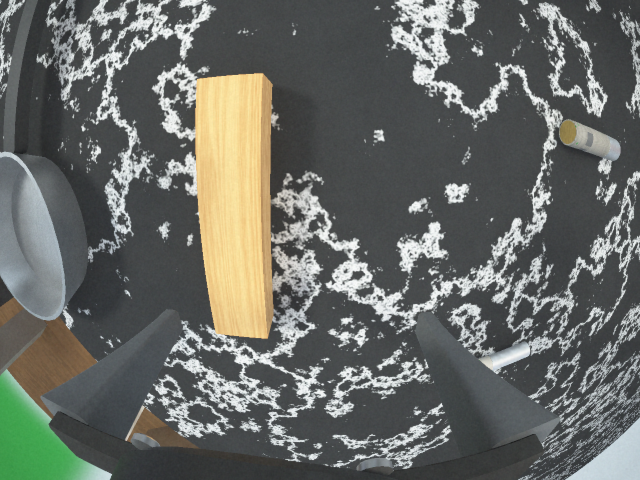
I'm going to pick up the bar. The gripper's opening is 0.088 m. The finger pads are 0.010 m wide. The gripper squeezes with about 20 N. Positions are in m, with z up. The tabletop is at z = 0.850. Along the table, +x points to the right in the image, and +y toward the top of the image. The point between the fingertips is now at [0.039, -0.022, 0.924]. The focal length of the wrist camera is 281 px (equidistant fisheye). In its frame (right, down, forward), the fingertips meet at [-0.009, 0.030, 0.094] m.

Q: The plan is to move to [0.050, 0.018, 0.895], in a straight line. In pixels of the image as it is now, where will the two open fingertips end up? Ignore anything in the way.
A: [217, 199] and [432, 198]

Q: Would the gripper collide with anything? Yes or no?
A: No

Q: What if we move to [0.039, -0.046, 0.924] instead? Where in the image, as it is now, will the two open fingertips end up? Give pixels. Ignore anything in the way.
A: [194, 364] and [405, 368]

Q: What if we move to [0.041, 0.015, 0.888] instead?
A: [205, 203] and [407, 200]

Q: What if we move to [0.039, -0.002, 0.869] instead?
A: [218, 226] and [389, 225]

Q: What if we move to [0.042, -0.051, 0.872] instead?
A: [233, 309] and [386, 310]

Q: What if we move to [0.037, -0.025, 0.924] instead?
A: [177, 326] and [409, 330]

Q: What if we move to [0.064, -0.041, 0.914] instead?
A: [253, 346] and [453, 340]

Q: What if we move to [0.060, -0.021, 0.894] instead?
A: [249, 283] and [440, 280]

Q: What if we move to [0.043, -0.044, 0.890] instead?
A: [223, 317] and [397, 317]
